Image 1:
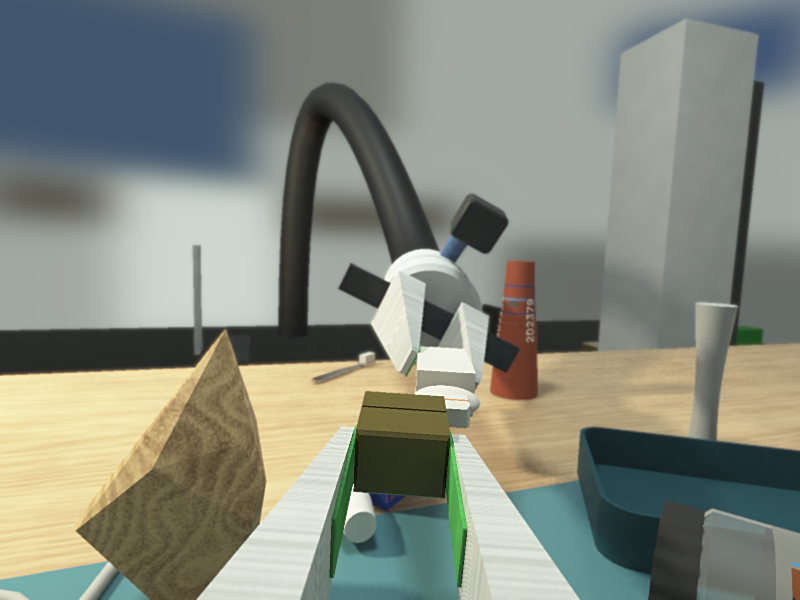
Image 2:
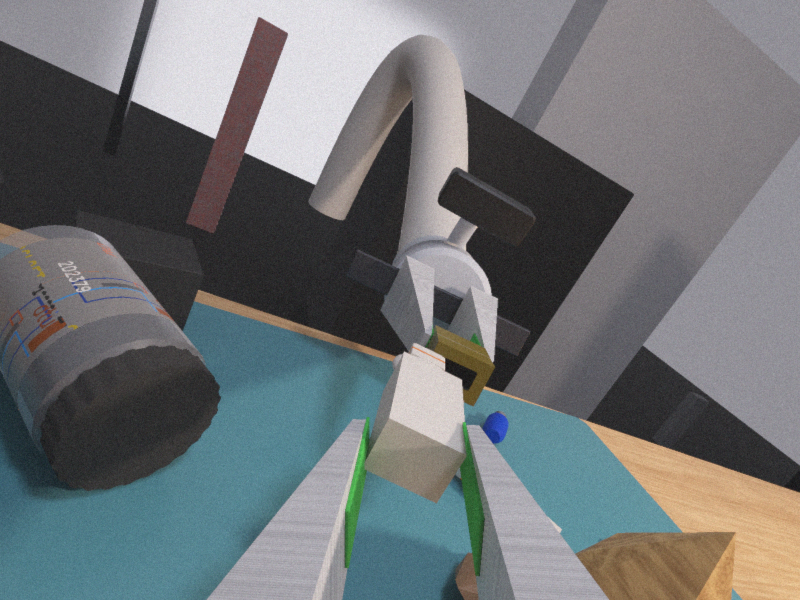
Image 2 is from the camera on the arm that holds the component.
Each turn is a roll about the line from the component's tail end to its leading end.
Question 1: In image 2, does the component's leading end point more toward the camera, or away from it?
away
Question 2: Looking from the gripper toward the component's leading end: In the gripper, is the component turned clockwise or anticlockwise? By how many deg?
24° clockwise
